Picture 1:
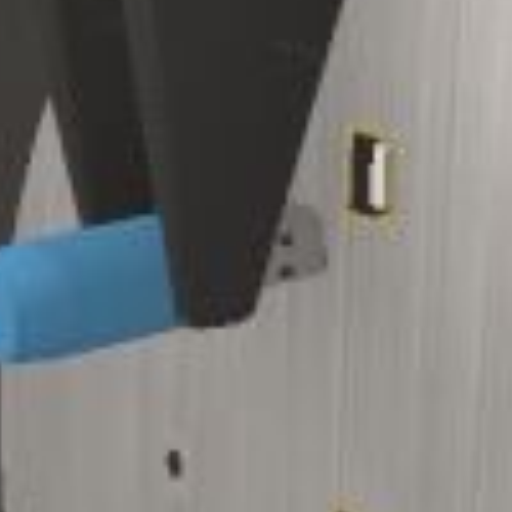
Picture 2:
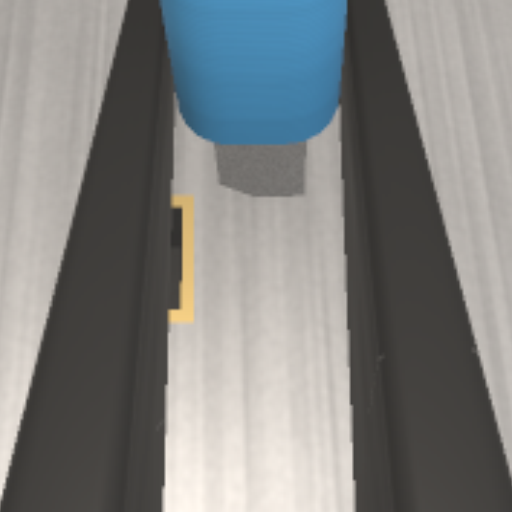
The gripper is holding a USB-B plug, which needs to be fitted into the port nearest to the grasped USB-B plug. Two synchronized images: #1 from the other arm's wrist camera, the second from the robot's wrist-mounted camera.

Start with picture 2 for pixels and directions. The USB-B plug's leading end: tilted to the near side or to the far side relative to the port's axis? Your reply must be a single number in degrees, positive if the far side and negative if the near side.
-5

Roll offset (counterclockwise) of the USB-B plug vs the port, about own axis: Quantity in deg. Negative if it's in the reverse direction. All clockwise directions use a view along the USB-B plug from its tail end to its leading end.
-2

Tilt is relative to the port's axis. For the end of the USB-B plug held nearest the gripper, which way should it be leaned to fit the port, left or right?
right

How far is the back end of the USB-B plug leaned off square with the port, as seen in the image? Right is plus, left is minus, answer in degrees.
-6°

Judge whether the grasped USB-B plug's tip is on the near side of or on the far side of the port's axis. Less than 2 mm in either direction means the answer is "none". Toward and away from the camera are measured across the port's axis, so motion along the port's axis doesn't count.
Far side

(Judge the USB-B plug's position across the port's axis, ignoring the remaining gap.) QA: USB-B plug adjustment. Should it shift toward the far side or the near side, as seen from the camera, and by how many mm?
Near side, 9.3 mm

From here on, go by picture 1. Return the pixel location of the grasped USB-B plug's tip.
[306, 239]

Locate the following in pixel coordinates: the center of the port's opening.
[371, 176]

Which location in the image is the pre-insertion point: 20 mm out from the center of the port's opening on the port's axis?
[205, 188]

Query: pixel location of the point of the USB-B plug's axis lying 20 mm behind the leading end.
[154, 274]

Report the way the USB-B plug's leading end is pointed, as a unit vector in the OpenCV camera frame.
[0.76, -0.23, 0.61]

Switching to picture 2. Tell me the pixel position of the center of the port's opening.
[135, 257]

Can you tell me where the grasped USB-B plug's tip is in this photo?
[261, 154]

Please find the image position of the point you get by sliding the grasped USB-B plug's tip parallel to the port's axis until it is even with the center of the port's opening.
[260, 157]

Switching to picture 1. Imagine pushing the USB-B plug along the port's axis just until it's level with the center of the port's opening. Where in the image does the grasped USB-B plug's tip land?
[312, 239]

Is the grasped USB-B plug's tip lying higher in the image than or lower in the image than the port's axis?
Lower

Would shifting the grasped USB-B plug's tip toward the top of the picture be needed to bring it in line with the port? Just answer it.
Yes
